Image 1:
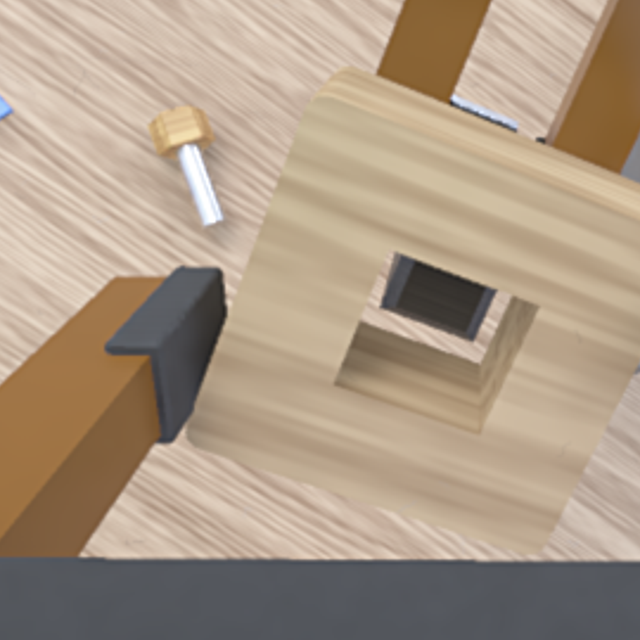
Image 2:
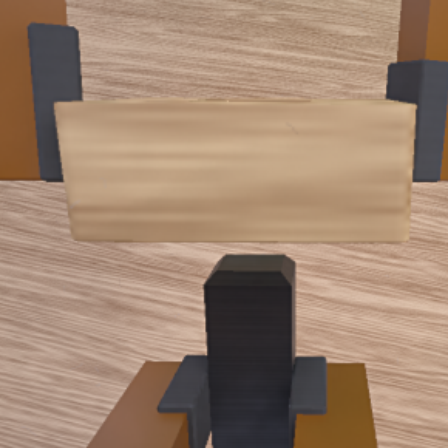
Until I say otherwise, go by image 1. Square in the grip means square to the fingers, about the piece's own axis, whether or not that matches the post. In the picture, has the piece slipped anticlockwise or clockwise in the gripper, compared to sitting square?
clockwise

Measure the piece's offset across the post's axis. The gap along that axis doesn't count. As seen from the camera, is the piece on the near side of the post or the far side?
near

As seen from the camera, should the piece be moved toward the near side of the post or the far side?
far
